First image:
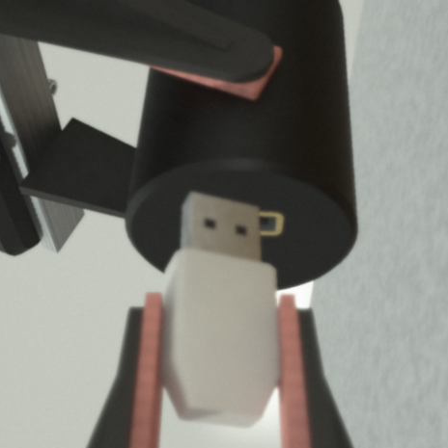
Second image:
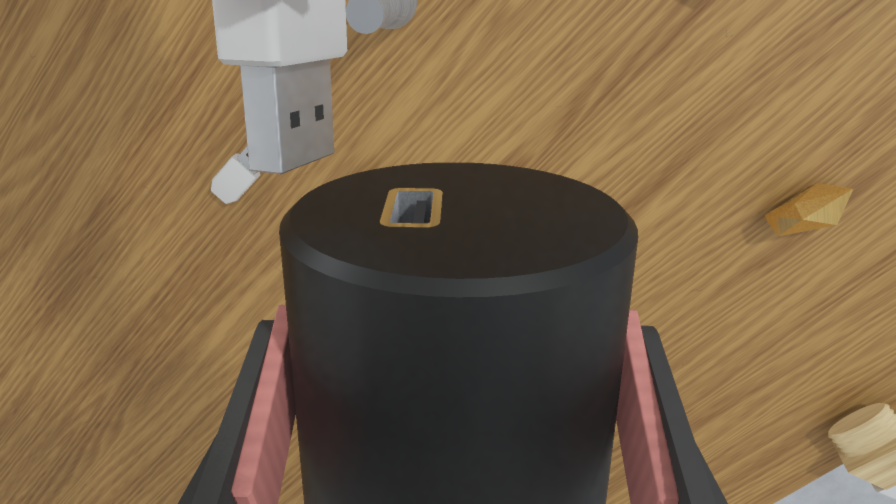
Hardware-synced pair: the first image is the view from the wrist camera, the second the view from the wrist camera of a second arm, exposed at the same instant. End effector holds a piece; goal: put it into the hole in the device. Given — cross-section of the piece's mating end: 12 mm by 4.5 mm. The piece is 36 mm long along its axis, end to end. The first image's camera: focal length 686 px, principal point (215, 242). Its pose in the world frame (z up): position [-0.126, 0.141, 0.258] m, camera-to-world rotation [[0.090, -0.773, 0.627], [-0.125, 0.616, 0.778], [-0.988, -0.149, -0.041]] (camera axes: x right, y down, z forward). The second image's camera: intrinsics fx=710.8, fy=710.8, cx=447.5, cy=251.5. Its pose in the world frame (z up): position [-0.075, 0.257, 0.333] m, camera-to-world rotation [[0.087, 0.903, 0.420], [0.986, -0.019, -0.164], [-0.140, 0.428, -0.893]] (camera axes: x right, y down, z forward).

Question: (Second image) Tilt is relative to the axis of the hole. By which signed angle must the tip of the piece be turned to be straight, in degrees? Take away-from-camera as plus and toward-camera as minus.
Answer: +3°
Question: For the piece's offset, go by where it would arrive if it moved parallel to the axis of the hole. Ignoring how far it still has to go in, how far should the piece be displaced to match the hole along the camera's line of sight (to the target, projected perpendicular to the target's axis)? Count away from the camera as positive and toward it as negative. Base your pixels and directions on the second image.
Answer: +2 mm
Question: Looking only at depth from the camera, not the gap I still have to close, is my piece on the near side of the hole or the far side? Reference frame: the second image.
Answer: It's on the near side.
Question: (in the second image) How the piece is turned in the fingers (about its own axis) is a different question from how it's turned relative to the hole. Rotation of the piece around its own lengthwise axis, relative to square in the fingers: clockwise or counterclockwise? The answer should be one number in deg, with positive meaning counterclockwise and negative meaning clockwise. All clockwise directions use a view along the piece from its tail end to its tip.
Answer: -20
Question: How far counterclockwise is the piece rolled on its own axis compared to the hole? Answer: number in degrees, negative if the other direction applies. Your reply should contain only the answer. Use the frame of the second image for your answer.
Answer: -20
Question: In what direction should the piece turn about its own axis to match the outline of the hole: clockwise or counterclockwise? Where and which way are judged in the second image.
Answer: counterclockwise
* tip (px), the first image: (220, 206)
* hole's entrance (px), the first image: (242, 222)
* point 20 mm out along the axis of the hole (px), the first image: (238, 317)
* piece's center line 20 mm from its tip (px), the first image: (220, 313)
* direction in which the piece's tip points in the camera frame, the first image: [0.01, -0.83, 0.56]
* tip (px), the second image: (294, 162)
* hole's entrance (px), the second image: (412, 206)
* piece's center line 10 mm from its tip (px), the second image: (288, 77)
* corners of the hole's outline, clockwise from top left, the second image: (397, 191), (433, 191), (430, 223), (389, 223)
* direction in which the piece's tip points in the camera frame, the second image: [-0.01, 0.94, 0.35]
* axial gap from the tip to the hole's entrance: 7 mm
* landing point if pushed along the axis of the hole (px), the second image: (298, 215)
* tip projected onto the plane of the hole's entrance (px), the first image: (223, 174)
